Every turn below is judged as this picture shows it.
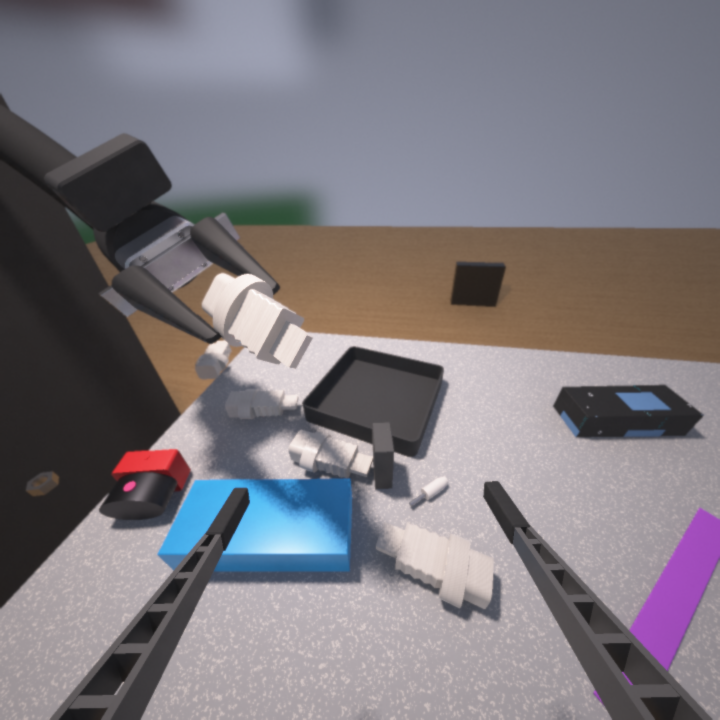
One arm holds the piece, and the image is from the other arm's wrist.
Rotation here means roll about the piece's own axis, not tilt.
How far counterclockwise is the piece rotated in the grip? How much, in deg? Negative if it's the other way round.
27
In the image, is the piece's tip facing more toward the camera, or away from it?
toward
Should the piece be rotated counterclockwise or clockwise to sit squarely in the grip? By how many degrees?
27 degrees clockwise
